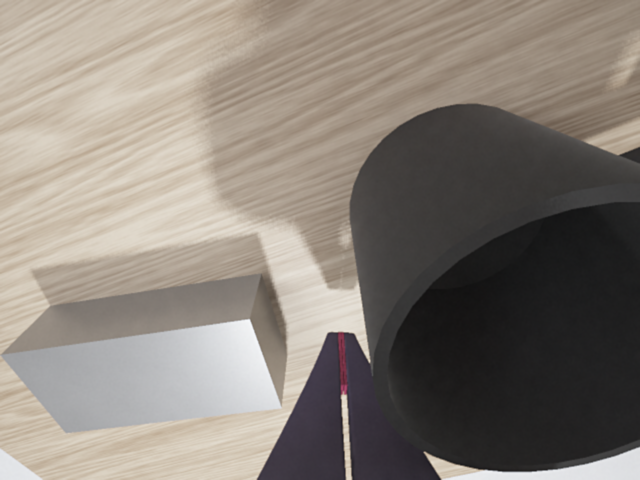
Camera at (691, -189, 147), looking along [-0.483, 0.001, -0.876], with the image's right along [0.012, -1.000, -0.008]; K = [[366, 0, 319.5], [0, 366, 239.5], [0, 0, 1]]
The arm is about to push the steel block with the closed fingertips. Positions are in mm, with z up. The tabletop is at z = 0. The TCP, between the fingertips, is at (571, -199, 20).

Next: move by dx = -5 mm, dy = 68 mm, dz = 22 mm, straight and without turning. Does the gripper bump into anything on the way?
Yes
